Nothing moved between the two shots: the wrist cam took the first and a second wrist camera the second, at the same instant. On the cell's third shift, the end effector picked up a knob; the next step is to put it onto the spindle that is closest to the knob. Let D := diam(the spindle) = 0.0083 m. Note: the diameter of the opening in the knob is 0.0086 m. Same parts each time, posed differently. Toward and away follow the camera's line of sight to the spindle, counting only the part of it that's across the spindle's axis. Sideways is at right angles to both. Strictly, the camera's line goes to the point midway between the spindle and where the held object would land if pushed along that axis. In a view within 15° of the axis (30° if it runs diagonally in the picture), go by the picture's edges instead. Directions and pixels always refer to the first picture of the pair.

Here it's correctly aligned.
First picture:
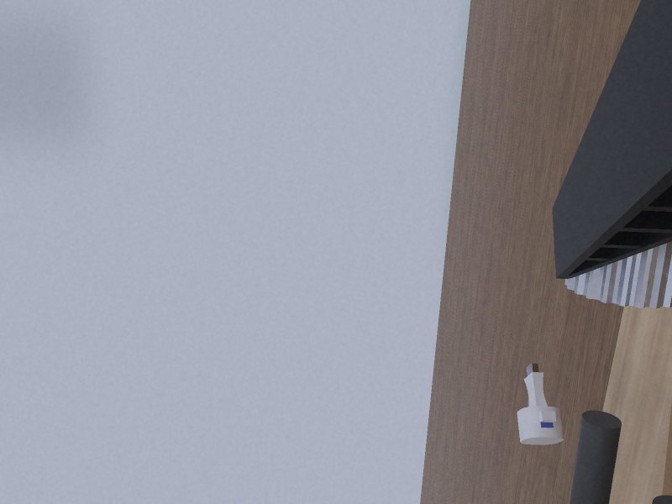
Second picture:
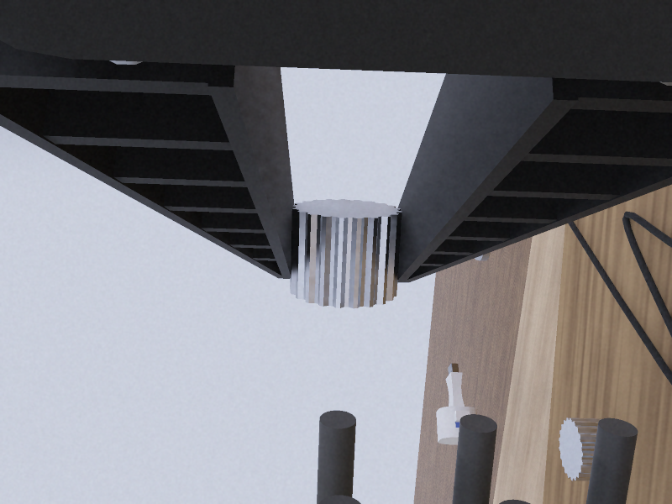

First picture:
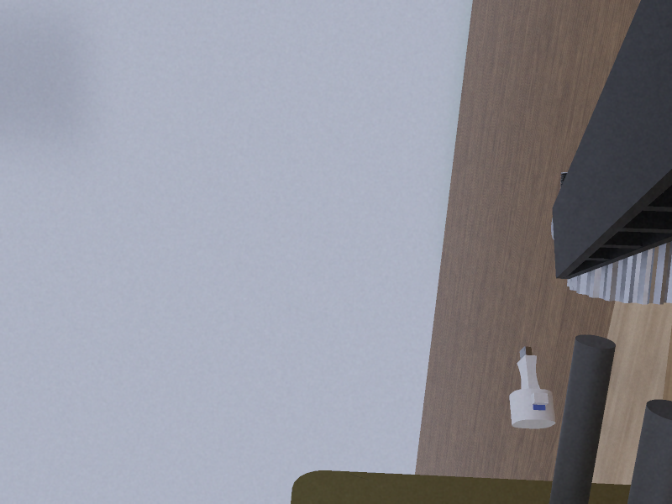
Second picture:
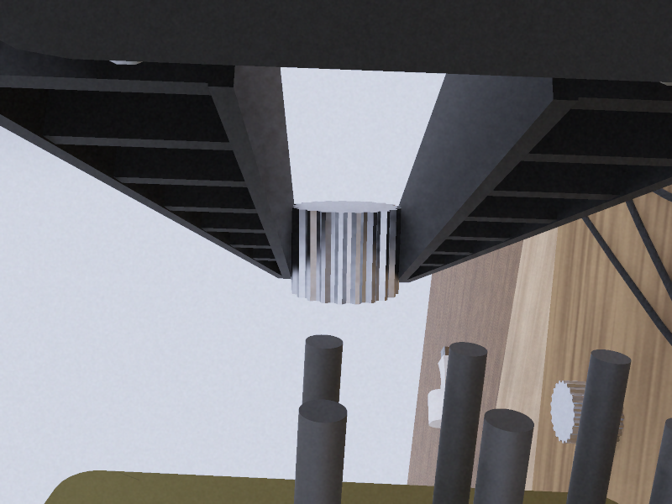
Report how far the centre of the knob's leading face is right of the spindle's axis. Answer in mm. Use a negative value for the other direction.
4
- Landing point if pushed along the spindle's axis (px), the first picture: (614, 344)
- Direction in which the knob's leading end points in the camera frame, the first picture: [-0.01, 0.98, 0.18]

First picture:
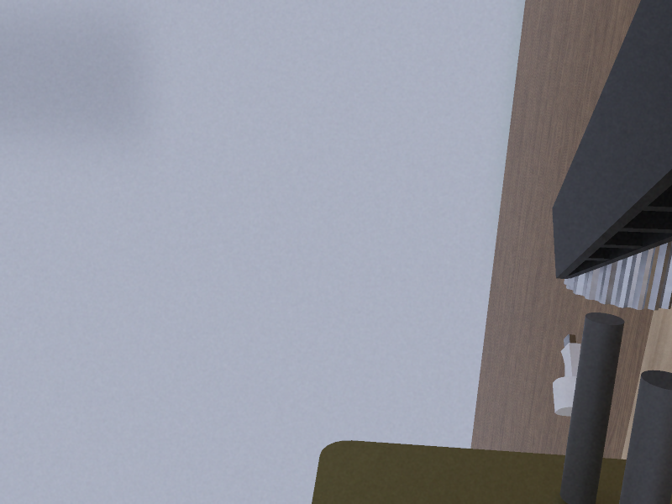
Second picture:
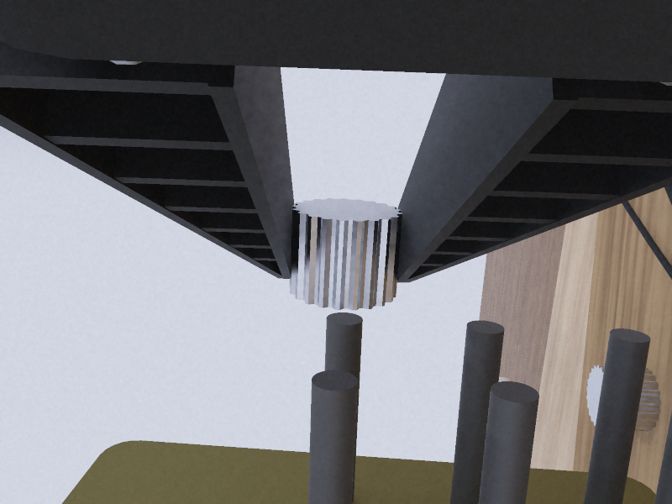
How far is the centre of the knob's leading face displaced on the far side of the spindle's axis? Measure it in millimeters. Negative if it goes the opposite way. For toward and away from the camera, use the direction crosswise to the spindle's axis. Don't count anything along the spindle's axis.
-7
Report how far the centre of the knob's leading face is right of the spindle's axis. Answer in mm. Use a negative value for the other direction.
2
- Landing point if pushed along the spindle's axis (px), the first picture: (614, 329)
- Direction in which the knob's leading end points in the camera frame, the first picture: [-0.05, 0.96, 0.27]

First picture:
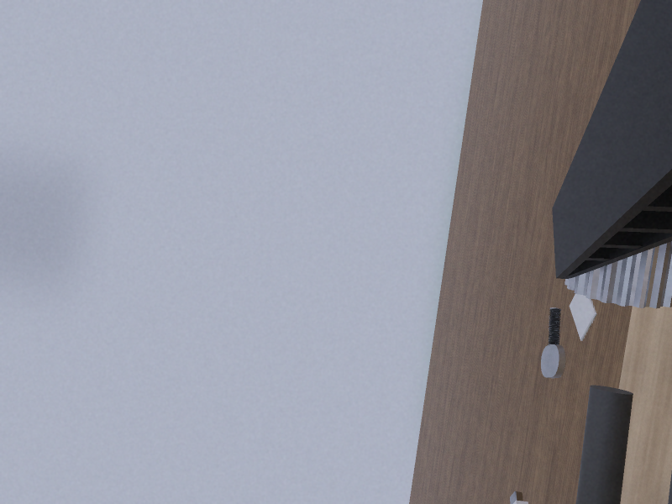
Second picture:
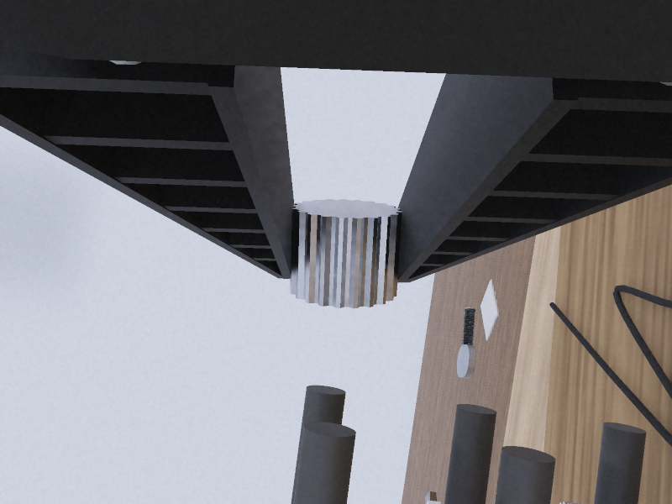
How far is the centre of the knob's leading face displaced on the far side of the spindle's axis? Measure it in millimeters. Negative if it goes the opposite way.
3
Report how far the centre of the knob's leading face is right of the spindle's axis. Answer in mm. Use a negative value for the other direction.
0
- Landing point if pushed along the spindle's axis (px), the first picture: (609, 387)
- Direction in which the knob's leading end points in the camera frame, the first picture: [-0.04, 0.97, 0.24]

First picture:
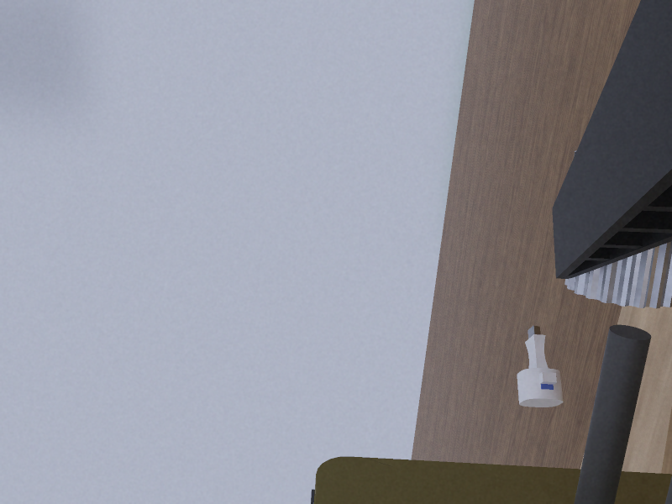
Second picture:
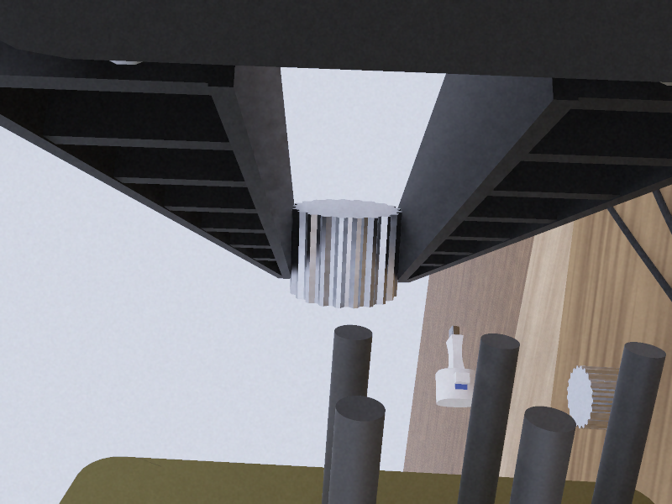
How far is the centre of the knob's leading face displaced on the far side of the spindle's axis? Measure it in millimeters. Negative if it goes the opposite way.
0
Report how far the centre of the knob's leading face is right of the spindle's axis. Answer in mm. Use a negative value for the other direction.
-3
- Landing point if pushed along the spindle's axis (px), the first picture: (613, 328)
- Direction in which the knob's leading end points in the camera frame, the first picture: [-0.04, 0.97, 0.24]
